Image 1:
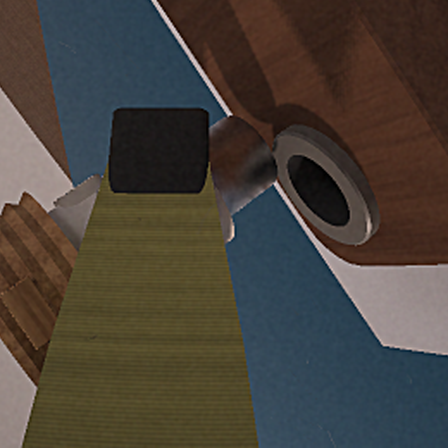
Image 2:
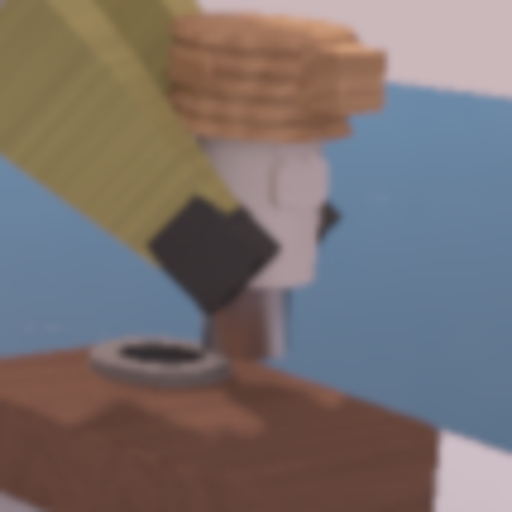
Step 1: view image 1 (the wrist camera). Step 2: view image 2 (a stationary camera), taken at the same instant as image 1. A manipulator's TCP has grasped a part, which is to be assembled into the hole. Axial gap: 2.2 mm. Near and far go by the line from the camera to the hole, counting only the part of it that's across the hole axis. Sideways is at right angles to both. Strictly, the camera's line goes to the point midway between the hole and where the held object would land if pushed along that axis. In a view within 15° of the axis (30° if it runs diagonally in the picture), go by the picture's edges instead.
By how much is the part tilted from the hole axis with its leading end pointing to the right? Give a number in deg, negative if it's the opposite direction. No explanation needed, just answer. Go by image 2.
0
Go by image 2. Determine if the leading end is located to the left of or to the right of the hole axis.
Right
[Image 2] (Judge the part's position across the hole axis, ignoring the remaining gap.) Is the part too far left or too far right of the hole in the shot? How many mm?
Right, 12 mm
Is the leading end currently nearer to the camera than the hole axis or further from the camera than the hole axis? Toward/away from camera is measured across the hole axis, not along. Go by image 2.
Nearer
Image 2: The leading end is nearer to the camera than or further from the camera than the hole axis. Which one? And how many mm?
Nearer, 3 mm
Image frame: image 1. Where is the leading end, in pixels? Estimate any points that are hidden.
(251, 149)
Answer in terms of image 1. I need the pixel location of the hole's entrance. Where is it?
(317, 191)
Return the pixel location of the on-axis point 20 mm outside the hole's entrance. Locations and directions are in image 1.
(217, 270)
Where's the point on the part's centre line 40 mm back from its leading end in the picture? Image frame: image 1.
(39, 296)
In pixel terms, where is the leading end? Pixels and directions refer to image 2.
(244, 350)
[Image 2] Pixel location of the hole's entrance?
(161, 353)
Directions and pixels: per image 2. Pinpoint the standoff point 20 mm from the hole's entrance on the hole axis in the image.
(168, 221)
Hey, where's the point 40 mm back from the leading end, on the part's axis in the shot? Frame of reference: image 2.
(261, 79)
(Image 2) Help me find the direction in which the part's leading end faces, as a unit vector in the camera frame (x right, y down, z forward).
[-0.07, 0.95, 0.30]
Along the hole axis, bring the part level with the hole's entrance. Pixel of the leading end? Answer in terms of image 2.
(243, 364)
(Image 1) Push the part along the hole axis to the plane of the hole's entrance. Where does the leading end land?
(261, 141)
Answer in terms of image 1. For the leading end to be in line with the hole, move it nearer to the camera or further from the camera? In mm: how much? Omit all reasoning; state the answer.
Nearer, 5 mm
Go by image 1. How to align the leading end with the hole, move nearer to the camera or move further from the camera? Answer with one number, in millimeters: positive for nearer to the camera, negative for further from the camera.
+5
